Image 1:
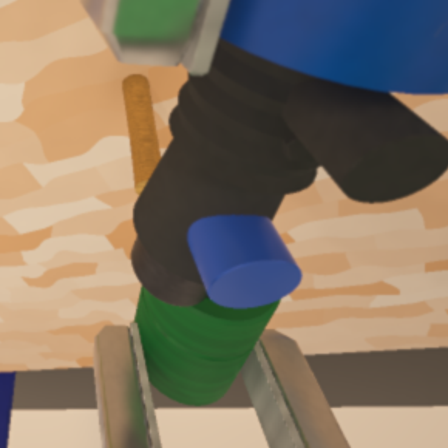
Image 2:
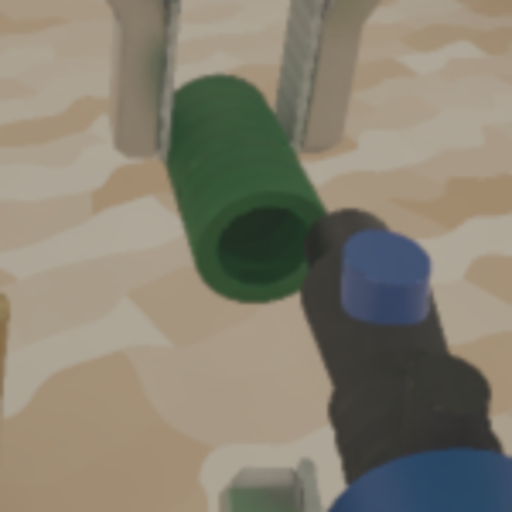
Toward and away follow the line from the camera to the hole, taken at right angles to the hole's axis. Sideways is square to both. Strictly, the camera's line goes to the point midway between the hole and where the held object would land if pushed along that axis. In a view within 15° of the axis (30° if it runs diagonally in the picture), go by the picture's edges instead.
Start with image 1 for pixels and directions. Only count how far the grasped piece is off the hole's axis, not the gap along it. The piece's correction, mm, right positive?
4 mm
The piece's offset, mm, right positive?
-4 mm
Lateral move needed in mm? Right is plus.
4 mm
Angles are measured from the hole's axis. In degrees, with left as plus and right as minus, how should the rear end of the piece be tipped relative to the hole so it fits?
+7°
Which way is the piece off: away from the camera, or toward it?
toward
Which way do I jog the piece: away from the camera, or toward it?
away
